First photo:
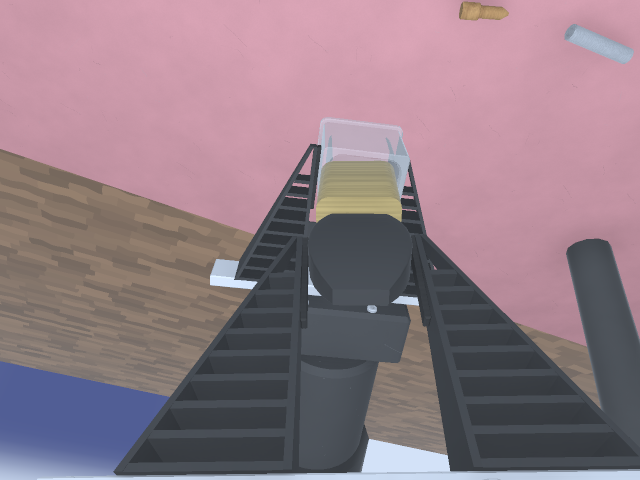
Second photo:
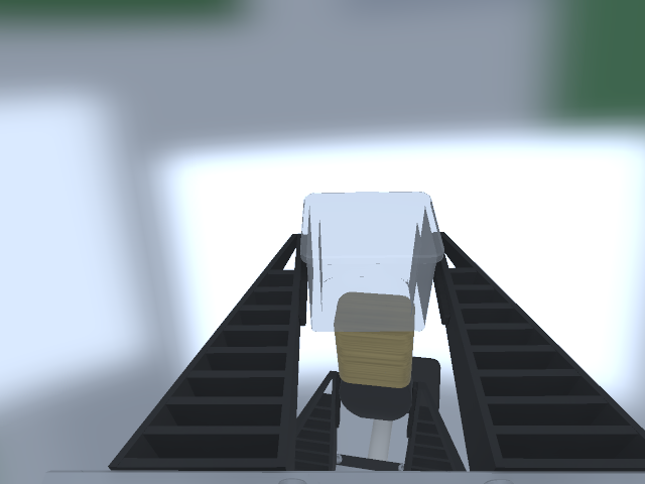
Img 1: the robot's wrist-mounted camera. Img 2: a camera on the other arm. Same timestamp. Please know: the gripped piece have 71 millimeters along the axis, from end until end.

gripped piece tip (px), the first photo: (357, 182)
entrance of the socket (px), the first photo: (362, 181)
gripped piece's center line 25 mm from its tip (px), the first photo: (358, 212)
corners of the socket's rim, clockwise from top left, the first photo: (331, 154), (402, 163), (392, 206), (324, 198)
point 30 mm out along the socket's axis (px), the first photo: (368, 217)
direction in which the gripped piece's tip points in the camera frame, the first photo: [0.06, -0.51, 0.86]
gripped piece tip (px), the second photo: (374, 312)
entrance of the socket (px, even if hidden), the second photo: (365, 300)
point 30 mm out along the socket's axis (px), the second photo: (363, 355)
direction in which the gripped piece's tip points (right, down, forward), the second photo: [-0.08, -0.73, -0.68]
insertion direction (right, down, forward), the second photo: [-0.03, -0.75, -0.66]
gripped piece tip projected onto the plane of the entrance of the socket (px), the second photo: (376, 290)
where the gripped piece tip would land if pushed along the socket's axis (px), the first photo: (355, 170)

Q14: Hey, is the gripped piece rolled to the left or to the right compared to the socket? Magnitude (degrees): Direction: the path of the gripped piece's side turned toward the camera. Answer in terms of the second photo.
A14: 9° left

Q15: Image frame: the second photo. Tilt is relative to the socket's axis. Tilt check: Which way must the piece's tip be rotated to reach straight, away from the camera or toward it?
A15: The tip must be rotated 2° away from the camera.

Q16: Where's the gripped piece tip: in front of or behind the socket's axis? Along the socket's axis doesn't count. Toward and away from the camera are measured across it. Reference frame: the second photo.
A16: behind

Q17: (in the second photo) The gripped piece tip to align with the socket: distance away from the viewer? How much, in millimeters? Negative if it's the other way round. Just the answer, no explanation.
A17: -5

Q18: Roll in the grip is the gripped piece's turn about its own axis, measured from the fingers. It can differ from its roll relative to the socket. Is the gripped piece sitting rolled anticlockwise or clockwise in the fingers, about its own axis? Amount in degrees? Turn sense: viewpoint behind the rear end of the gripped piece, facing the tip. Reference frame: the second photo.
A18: 0°

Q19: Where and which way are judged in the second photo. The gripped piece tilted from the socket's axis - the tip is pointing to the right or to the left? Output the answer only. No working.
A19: left

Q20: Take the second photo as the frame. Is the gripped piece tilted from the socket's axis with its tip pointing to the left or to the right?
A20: left

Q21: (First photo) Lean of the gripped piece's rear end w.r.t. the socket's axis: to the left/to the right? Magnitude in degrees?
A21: 3° left

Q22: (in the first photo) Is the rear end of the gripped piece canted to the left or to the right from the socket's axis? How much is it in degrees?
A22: 3° left
